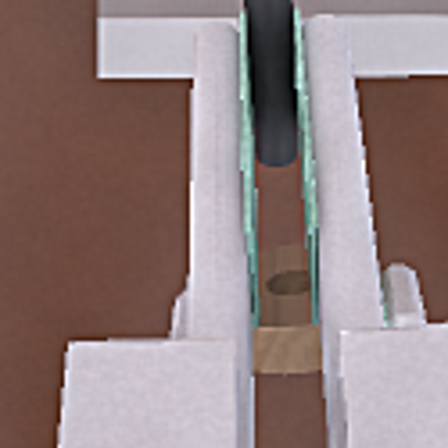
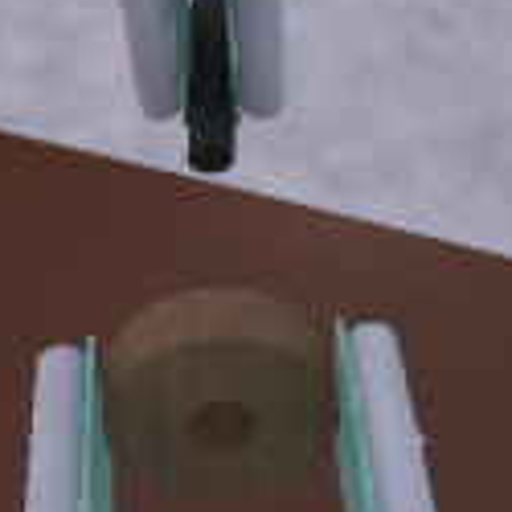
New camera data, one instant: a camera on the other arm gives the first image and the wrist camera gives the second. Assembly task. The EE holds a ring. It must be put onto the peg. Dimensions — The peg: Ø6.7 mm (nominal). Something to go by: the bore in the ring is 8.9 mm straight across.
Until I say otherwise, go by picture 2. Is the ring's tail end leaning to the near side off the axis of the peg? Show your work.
If it were straight, the ring would be seen about 63° from end-on
It's seen about 43° from end-on
Its tail end leans 63 - 43 = 20° to the near side, so its leading end points to the far side
So: Yes

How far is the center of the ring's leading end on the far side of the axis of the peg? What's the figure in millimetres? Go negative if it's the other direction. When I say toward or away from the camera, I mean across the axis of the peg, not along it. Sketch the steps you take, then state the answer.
Picture 2: leading end at [218, 374], peg at [210, 160]
Picture 1: leading end at [292, 282], peg at [277, 152]
Let g be the gap along the axis, d the offset away from picture 2's camera, and s the offset to the right in picture 2
s ≈ 1.5 mm
In picture 2 it looks 27.2 mm out along the axis: 0.81 g + 0.59 d = 27.2
In picture 1 it looks 23.1 mm out along the axis: 0.72 g - 0.69 d - 0.04 s = 23.1
Solving: g = 33.0 mm, d = 0.8 mm
So: 0.8
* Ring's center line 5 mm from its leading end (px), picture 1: [295, 306]
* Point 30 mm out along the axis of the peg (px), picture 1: [283, 276]
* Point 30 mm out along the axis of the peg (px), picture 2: [207, 349]
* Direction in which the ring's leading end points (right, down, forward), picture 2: [0.00, -0.60, 0.80]
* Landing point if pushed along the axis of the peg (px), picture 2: [221, 164]
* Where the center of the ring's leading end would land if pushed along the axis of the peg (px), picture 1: [286, 147]
